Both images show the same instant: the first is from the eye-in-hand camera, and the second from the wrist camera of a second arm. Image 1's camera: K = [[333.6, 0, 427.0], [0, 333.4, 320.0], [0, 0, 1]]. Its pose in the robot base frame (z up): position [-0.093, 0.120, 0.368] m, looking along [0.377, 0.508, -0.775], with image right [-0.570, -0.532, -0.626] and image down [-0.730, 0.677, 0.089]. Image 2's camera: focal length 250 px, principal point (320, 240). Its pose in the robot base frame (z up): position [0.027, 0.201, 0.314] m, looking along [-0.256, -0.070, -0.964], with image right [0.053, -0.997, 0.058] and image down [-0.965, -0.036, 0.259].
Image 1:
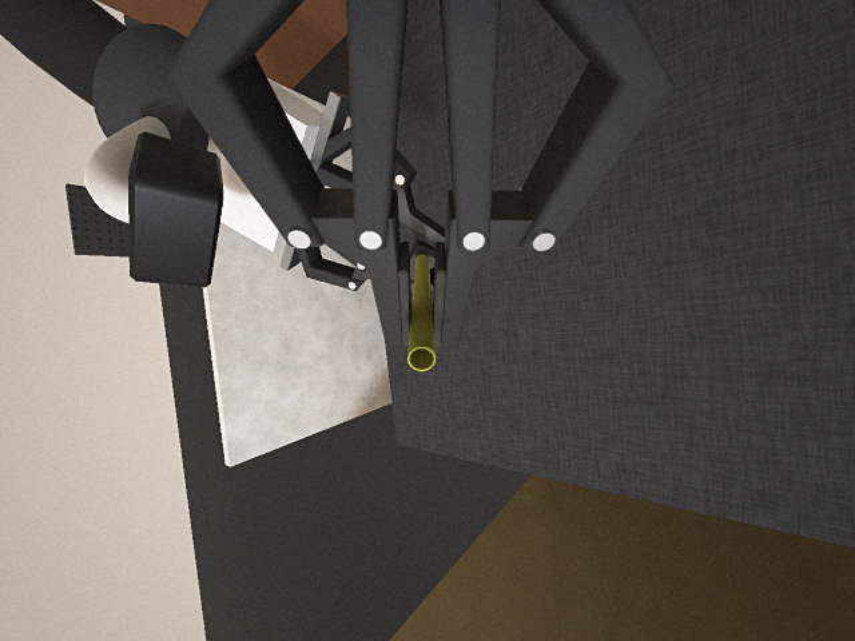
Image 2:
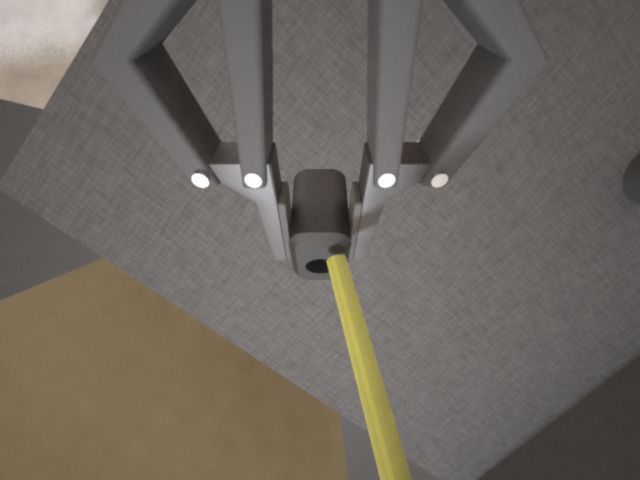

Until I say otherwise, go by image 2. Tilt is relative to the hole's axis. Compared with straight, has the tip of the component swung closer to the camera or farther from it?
closer

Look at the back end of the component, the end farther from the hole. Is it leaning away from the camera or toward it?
Away

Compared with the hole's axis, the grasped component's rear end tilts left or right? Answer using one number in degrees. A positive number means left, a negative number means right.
-11

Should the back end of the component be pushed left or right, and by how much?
Left, 11°

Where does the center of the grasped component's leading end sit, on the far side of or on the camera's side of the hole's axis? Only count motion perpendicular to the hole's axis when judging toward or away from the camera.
Camera's side

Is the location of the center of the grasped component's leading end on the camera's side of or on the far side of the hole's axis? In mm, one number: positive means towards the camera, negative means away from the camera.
11.7
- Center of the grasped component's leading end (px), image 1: (422, 260)
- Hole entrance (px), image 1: (437, 276)
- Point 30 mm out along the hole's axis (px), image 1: (432, 304)
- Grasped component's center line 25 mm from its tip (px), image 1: (422, 274)
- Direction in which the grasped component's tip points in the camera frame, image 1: [-0.01, -0.41, 0.91]
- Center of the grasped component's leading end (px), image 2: (336, 259)
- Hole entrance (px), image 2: (320, 266)
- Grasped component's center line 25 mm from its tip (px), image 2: (355, 331)
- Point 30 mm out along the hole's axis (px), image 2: (320, 346)
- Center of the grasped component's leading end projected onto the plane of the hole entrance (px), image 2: (335, 251)
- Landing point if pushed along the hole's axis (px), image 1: (423, 258)

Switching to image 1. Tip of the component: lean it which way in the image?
Right

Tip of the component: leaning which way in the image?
Left
